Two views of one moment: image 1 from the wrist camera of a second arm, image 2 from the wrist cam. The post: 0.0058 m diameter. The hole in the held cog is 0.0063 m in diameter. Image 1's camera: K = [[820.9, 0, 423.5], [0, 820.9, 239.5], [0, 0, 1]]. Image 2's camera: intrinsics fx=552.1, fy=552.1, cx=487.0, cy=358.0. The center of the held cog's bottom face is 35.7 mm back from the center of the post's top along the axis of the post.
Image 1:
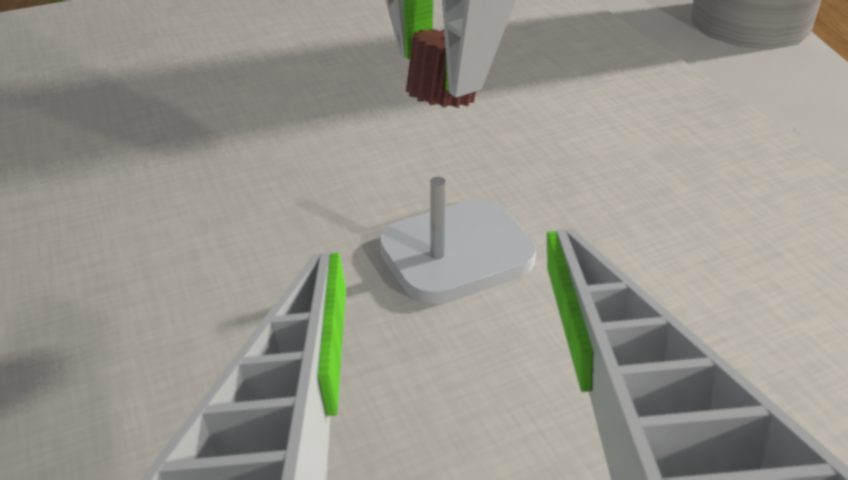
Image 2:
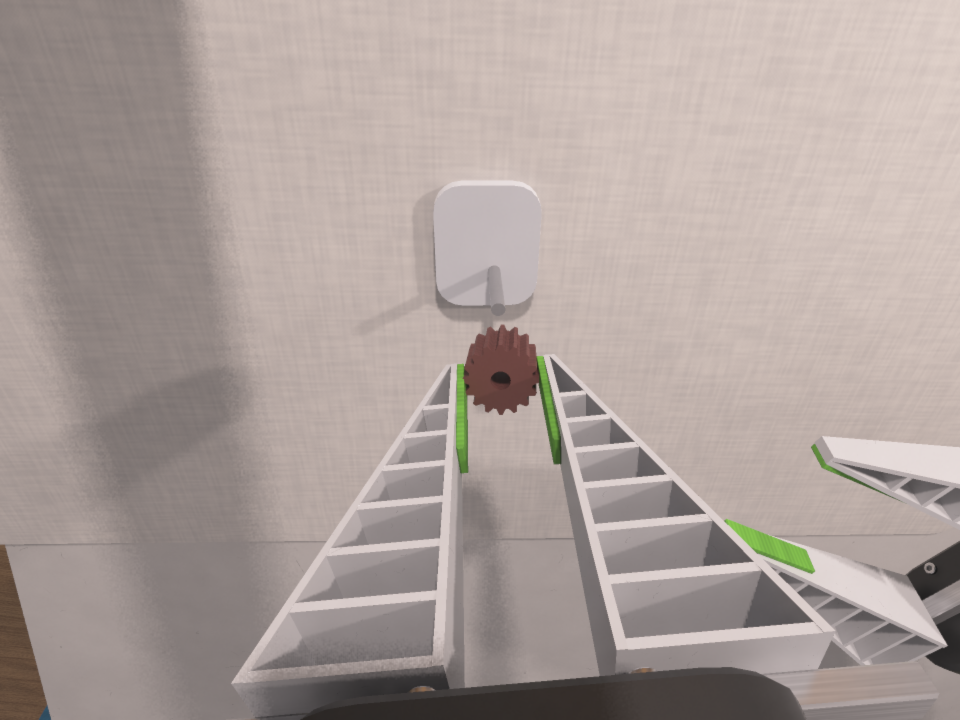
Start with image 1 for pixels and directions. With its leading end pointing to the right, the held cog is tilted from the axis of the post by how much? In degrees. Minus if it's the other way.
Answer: -8

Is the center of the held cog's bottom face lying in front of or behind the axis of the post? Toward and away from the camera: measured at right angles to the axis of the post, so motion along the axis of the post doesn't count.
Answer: behind

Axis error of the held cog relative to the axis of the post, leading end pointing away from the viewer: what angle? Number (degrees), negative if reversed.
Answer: -11

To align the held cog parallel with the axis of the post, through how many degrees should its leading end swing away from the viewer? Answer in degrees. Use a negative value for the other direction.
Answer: +11

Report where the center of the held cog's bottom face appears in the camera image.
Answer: (440, 94)

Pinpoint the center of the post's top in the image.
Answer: (437, 181)

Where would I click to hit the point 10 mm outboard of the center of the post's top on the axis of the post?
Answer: (438, 158)

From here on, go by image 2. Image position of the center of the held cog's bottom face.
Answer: (502, 357)

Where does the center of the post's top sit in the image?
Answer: (498, 309)

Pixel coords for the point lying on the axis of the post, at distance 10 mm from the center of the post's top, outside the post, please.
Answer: (499, 322)

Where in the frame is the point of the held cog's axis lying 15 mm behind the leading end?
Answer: (501, 375)

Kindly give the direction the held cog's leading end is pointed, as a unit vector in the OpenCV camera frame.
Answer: [0.06, -0.37, 0.93]

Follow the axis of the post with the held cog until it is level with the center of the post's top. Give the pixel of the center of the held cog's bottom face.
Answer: (497, 307)

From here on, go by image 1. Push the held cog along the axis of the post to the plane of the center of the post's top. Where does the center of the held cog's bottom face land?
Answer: (439, 180)
